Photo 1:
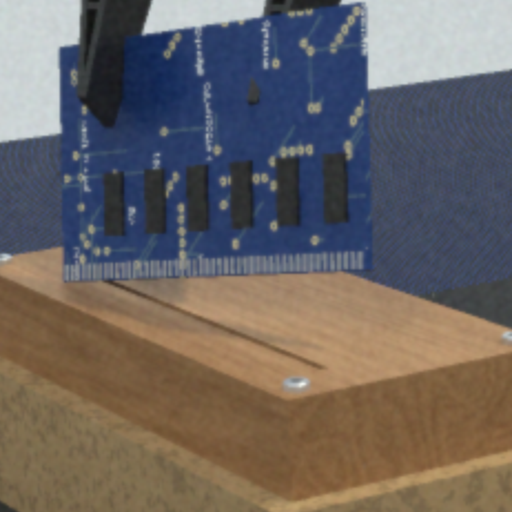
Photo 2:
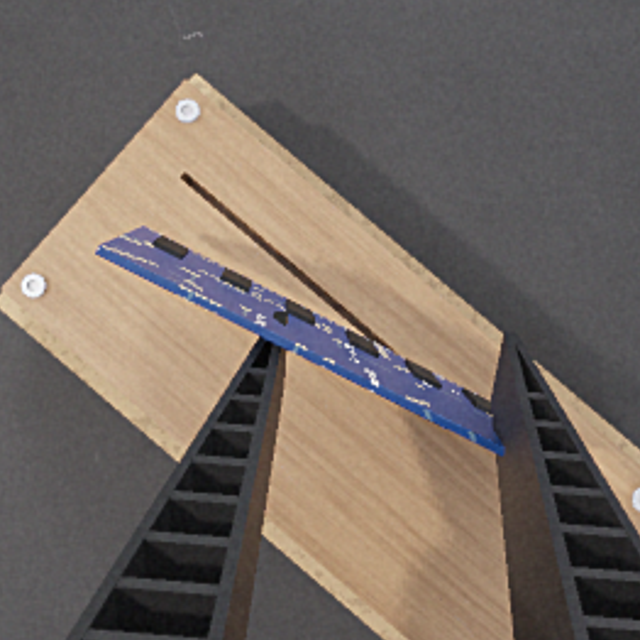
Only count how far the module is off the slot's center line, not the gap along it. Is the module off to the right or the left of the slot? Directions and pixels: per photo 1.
It's off to the right.
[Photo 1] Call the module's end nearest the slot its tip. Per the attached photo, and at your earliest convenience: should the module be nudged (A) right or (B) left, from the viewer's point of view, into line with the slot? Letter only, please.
B
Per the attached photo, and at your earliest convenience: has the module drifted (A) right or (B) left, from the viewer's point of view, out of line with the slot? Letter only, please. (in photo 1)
A
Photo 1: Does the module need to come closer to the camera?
Yes.
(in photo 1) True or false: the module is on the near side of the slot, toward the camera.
False
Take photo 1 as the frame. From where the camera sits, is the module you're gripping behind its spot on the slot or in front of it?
Behind
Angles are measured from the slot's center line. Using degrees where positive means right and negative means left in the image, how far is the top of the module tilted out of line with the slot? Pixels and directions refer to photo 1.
2°
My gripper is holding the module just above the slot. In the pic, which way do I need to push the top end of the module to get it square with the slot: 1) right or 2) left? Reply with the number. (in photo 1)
2
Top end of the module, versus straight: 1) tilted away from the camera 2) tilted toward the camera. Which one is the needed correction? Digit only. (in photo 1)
2
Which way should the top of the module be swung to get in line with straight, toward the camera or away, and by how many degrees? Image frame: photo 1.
Toward the camera, 15°
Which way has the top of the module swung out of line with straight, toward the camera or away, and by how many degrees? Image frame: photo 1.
Away from the camera, 15°
